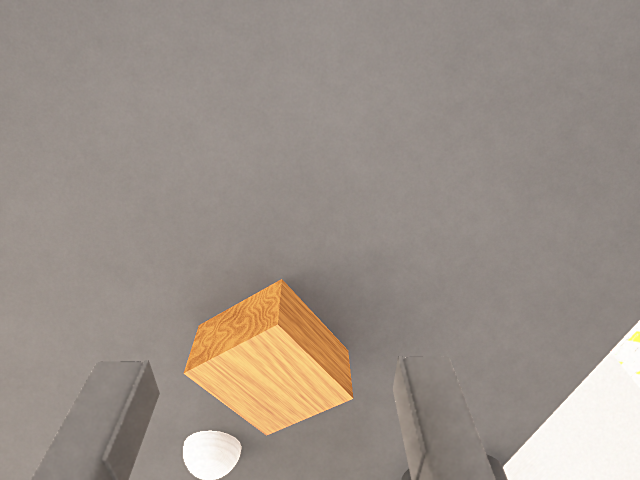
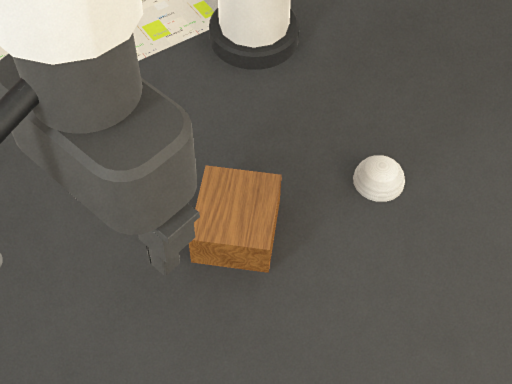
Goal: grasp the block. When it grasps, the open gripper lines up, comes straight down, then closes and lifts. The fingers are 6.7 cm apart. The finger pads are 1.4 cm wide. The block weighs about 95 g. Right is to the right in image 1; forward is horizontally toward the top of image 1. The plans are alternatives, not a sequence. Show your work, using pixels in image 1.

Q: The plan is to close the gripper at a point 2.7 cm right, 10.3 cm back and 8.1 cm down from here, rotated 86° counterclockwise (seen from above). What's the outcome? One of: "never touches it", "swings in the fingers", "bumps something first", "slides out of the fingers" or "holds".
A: Open fingertips: (335, 408) and (347, 333)
Their height above the table: 2.2 cm
Way in: clear.
The fingers overlap it by 1.4 cm from their tips.
They meet a corner or a slope.
That's too steep for friction to hold.
Answer: slides out of the fingers

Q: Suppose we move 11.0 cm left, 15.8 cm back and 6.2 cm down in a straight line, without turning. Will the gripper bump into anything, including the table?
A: Path of the gripper's tip: (275, 374) to (120, 462)
Height above the table: 10.3 cm to 4.1 cm
Nothing is in the way.
Answer: No.
